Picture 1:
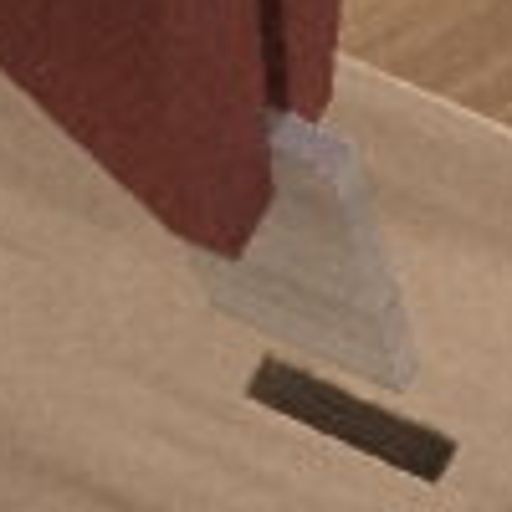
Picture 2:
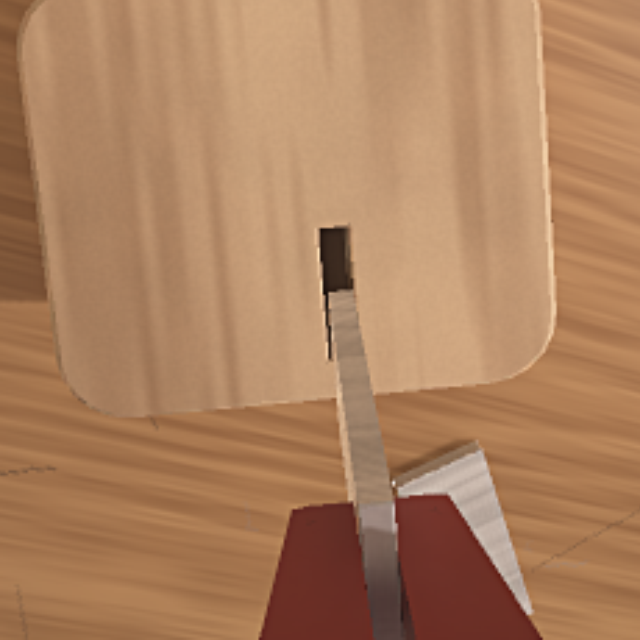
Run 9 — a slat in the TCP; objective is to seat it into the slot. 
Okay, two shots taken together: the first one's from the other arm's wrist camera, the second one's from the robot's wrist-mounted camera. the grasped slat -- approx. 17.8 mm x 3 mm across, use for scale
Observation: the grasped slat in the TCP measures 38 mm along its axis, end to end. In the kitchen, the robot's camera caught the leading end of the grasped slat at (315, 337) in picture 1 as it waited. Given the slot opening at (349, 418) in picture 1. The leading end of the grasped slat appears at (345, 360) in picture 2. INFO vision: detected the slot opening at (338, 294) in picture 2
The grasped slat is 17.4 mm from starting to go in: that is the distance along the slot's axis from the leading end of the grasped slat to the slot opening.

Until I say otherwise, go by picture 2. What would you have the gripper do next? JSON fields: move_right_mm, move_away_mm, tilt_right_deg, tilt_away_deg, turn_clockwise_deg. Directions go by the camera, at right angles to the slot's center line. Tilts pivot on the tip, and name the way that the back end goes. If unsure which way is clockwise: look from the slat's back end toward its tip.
{"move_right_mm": 0.4, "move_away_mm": 0.1, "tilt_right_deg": 0, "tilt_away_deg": 0, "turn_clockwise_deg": 0}

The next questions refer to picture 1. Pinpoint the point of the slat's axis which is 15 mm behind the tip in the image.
(285, 255)

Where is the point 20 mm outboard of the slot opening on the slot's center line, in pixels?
(314, 319)

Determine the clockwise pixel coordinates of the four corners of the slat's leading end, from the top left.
(229, 278), (420, 366), (402, 398), (211, 309)

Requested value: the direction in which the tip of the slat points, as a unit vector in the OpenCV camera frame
[0.11, 0.22, 0.97]

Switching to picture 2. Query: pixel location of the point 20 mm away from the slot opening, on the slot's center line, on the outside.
(351, 372)

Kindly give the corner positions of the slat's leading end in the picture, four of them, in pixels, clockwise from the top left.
(327, 291), (352, 289), (364, 427), (339, 429)

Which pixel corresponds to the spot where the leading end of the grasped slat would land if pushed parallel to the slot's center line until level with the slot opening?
(335, 293)

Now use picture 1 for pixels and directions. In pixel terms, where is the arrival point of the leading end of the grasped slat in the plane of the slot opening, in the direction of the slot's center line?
(345, 422)
